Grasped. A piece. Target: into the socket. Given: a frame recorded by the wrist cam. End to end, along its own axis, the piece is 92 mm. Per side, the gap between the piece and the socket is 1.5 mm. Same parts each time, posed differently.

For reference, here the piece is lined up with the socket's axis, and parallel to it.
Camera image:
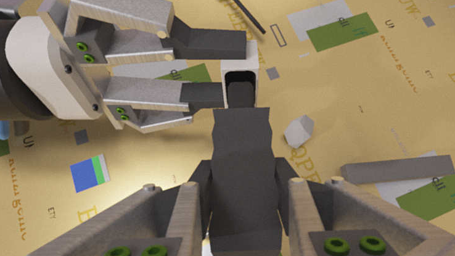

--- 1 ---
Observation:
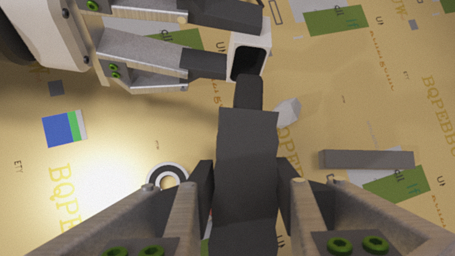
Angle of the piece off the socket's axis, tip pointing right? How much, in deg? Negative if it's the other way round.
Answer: 2.7

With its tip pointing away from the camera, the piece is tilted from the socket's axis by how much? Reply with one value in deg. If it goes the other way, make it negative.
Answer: -8.2

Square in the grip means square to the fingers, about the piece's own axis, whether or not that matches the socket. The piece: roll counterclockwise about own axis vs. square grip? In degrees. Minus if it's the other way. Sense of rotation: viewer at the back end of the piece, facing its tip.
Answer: -6.3

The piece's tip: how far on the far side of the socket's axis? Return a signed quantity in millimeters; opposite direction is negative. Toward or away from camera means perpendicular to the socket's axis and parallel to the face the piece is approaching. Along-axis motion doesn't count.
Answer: -4.9
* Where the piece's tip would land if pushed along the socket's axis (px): (247, 60)
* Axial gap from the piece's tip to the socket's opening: 19.2 mm

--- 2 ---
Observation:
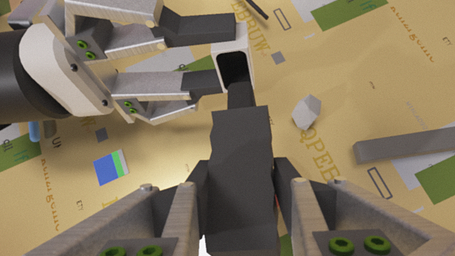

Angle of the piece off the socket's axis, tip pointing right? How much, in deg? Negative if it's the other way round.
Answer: 1.0

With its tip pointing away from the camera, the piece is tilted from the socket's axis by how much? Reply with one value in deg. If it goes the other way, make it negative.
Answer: 0.3

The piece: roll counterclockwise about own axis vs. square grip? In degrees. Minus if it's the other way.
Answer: 8.4

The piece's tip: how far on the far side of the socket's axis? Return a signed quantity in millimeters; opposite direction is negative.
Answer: 3.9
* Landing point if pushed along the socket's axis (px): (242, 76)
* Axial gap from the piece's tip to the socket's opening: 16.9 mm
